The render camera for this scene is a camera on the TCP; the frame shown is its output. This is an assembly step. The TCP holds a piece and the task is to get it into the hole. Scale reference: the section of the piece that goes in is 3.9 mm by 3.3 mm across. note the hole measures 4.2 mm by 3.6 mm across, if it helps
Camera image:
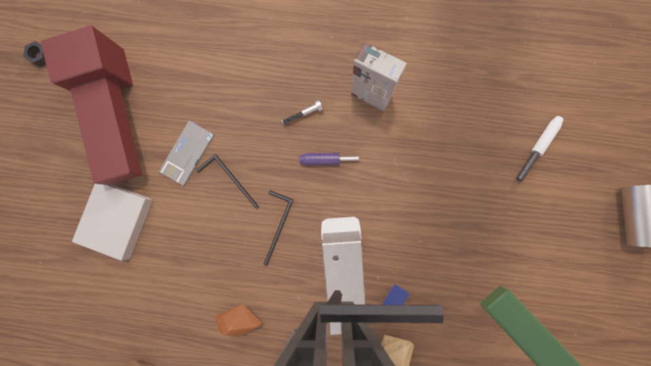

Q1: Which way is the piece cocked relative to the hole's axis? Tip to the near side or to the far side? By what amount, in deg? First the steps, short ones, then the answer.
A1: If it were straight, the piece would be seen about 31° from end-on
It's seen about 4° from end-on
Its back end leans 31 - 4 = 27° to the near side, so its tip points to the far side
So: Far side, 27°
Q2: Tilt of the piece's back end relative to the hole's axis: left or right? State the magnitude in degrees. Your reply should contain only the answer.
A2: Left, 1°
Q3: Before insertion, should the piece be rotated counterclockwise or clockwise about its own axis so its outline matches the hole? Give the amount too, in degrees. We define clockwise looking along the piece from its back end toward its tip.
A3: Unclear from this view: somewhere between 10° clockwise and 30° counterclockwise. A closer look or another angle would help.
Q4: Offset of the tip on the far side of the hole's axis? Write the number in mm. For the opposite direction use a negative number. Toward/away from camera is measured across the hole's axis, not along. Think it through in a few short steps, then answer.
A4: Tip at (337, 294), hole at (335, 258)
Gap along the axis ≈ 80.5 mm
Pushed straight in, it lands at (335, 221)
Its miss has a component of 36.4 px to the near side
Scale that way ≈ 1.56 px/mm
Offset = 36.4 / 1.56 = 23.3 mm
So: -23.3
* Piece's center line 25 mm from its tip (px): (335, 299)
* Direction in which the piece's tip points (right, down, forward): [0.05, 0.24, 0.97]
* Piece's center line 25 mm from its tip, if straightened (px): (338, 337)
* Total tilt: 28°
